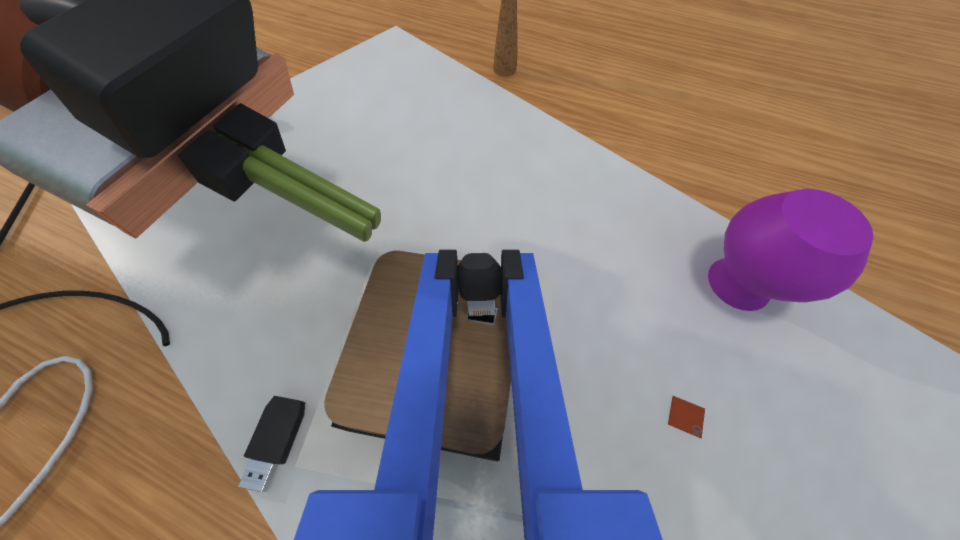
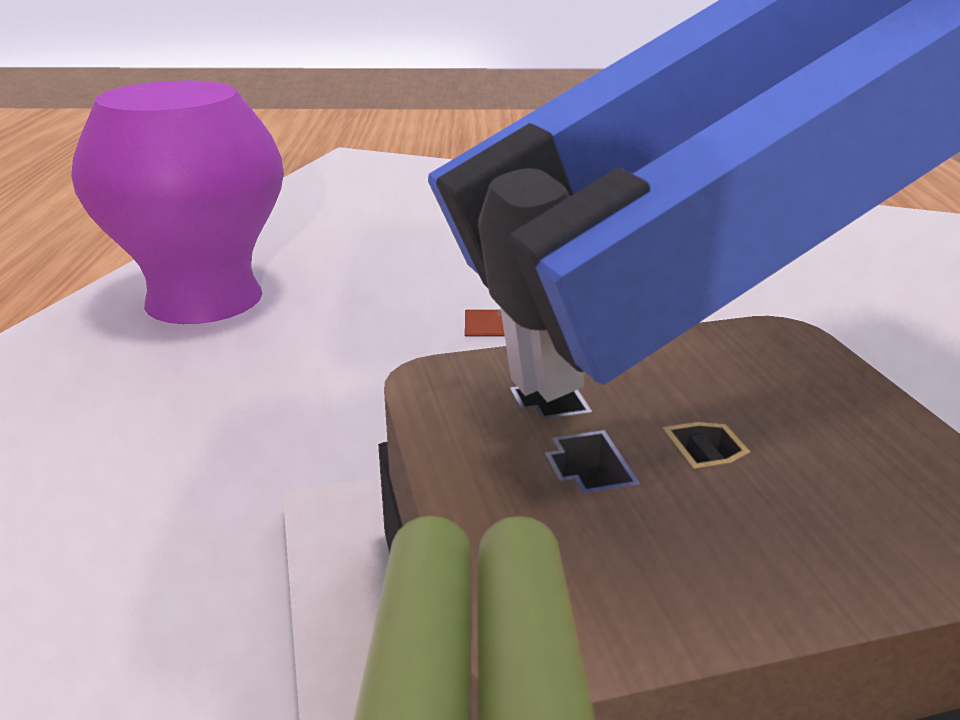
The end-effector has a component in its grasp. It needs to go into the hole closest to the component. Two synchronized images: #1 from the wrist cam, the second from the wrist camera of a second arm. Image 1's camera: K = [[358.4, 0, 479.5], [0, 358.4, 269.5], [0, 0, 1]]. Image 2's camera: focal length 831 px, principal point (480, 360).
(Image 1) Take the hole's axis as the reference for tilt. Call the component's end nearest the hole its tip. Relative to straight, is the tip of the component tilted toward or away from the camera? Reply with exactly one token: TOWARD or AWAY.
TOWARD
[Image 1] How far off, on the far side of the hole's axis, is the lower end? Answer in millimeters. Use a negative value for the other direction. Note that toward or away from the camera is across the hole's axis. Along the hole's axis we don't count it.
1.0
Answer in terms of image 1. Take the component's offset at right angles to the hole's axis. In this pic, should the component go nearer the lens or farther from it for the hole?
Nearer
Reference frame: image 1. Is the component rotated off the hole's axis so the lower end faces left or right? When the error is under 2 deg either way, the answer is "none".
right
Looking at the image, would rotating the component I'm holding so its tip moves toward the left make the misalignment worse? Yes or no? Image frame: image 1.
No
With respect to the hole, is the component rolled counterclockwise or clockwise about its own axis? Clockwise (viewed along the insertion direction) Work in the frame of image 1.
counterclockwise
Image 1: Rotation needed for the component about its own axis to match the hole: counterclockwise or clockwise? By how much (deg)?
clockwise, 10.1 deg
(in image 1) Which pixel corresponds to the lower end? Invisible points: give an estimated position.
(482, 309)
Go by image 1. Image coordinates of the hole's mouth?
(481, 314)
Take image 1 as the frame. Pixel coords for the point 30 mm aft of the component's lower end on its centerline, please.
(477, 266)
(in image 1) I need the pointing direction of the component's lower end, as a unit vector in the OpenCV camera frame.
[0.06, 0.64, 0.77]
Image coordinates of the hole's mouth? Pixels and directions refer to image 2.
(553, 393)
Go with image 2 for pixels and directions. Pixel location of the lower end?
(548, 376)
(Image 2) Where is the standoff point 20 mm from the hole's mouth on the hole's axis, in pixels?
(559, 281)
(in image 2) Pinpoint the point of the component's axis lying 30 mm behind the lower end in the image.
(529, 209)
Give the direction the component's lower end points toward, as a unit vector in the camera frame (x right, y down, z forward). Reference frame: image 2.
[0.14, 0.79, 0.60]
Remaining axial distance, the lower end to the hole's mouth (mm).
3.4 mm
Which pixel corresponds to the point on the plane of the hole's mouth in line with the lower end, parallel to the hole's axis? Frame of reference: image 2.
(547, 394)
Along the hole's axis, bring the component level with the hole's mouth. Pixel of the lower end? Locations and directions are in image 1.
(482, 312)
